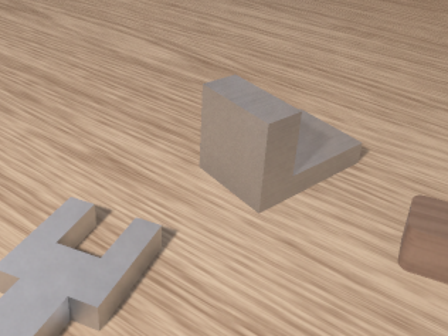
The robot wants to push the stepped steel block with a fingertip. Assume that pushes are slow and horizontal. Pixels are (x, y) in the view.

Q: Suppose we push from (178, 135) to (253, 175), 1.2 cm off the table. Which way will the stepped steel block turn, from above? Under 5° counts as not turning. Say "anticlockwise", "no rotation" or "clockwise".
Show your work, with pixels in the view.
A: In the view, it goes mostly right.
The center of mass is at (268, 144). Projected to the push's height, it's at (267, 153).
The push's line passes below the center of mass.
Pushing right, below the center of mass, turns it counterclockwise.
Answer: anticlockwise
